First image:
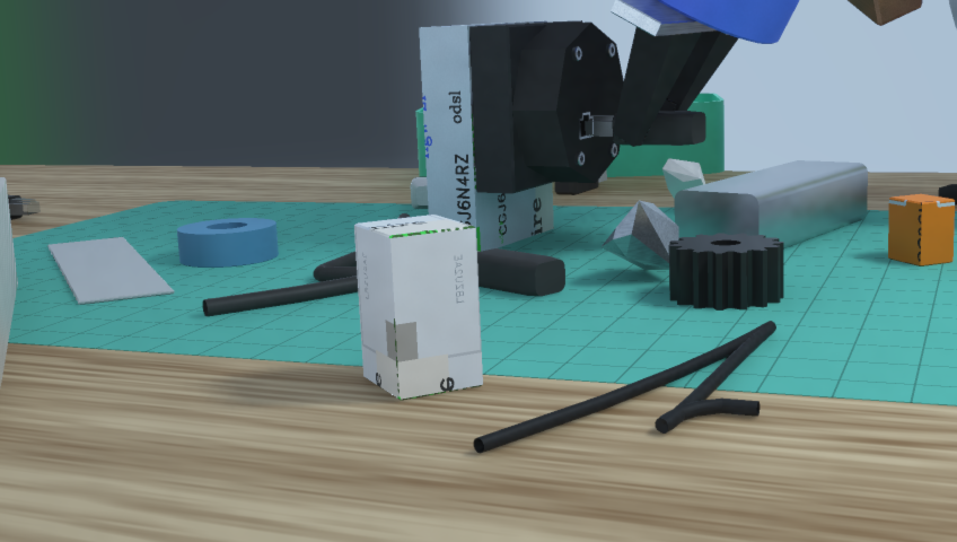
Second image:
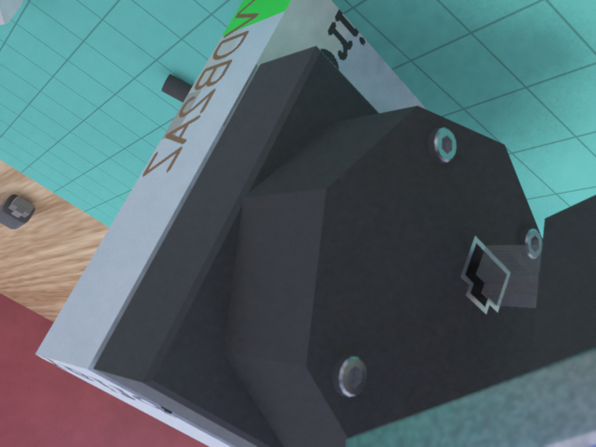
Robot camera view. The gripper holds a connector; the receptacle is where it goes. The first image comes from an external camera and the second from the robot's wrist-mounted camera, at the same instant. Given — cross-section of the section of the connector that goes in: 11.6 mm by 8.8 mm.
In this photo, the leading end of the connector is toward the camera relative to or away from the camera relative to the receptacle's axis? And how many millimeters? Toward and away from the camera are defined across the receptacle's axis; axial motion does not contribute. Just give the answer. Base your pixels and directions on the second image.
0 mm
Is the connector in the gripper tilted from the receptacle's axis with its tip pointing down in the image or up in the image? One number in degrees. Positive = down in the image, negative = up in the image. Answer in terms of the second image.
0
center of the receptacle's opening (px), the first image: (586, 127)
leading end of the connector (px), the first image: (590, 127)
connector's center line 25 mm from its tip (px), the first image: (640, 127)
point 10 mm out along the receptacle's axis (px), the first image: (606, 127)
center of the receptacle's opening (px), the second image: (486, 274)
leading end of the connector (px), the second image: (495, 274)
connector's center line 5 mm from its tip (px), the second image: (517, 275)
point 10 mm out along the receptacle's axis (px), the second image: (531, 275)
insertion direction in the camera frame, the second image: [-0.65, 0.03, 0.76]
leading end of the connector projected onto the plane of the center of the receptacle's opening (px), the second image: (486, 274)
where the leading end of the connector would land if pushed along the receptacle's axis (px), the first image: (586, 127)
